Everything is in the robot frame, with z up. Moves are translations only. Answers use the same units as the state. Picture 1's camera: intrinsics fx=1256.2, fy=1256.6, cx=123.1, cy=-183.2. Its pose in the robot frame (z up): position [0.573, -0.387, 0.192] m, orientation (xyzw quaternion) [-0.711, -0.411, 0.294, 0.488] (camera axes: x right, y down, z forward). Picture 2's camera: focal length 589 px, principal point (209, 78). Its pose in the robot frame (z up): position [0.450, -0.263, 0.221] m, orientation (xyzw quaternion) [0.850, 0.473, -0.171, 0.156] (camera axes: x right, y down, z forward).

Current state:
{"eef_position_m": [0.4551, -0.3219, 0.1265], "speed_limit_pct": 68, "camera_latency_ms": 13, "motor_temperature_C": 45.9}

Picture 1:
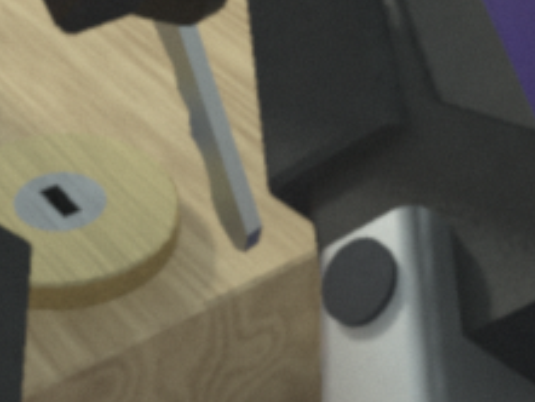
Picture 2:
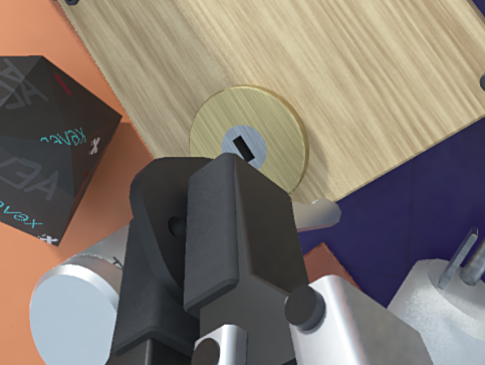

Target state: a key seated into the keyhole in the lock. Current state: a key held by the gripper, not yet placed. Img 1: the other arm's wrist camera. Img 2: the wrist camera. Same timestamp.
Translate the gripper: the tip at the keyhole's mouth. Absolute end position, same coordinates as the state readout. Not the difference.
[0.4324, -0.3359, 0.1235]
